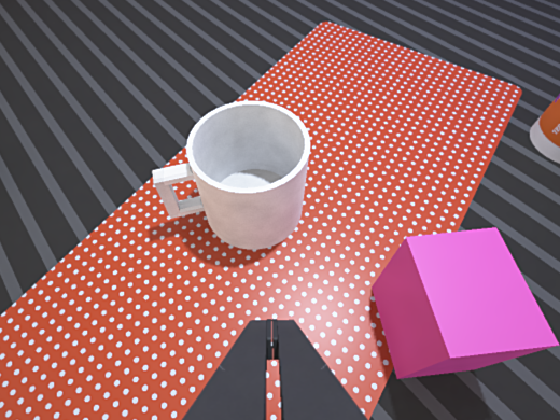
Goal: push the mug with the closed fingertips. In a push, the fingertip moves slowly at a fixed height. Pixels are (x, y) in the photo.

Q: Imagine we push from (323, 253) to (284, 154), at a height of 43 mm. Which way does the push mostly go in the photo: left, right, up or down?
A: up

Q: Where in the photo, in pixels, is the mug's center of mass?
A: (245, 185)

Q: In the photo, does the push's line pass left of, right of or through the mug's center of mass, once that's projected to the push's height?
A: Right of it

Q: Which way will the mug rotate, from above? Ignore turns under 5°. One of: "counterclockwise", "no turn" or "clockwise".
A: counterclockwise
